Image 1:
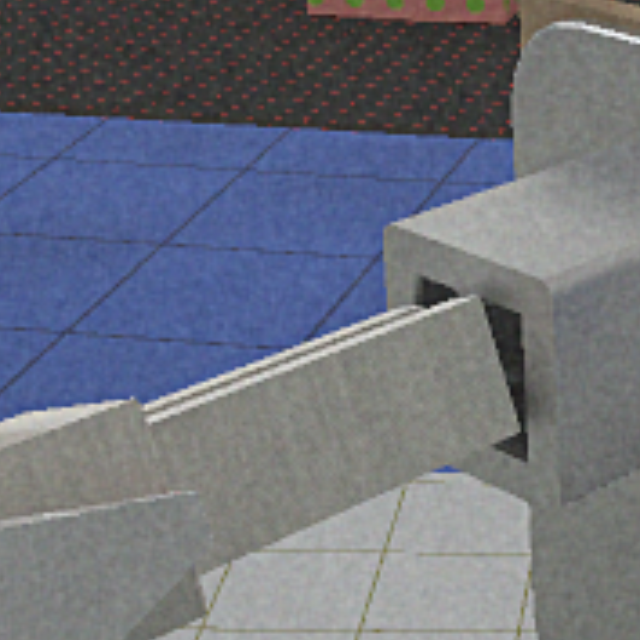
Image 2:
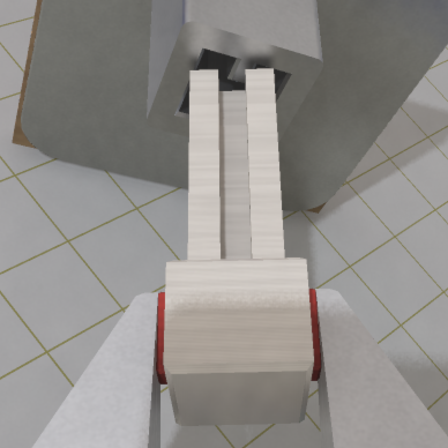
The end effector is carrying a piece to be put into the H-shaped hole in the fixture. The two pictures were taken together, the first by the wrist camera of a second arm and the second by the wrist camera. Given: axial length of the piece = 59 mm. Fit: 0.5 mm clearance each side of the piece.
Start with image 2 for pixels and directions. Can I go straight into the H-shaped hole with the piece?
No. Twist the piece 21° clockwise, as seen from its rear end. Then guide it straight in.
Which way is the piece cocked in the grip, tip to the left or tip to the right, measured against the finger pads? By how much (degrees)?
0°
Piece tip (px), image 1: [457, 369]
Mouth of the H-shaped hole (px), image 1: [470, 367]
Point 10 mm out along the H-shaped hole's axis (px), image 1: [396, 397]
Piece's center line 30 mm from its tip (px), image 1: [219, 467]
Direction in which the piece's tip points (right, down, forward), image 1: [0.68, -0.32, 0.66]
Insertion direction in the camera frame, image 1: [0.68, -0.32, 0.66]
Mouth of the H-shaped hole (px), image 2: [231, 95]
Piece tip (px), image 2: [232, 100]
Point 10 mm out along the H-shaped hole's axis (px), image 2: [232, 136]
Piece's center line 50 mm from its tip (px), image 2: [238, 344]
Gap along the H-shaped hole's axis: 1.8 mm
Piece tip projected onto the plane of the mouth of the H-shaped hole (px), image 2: [232, 93]
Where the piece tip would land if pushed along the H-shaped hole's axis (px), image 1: [470, 364]
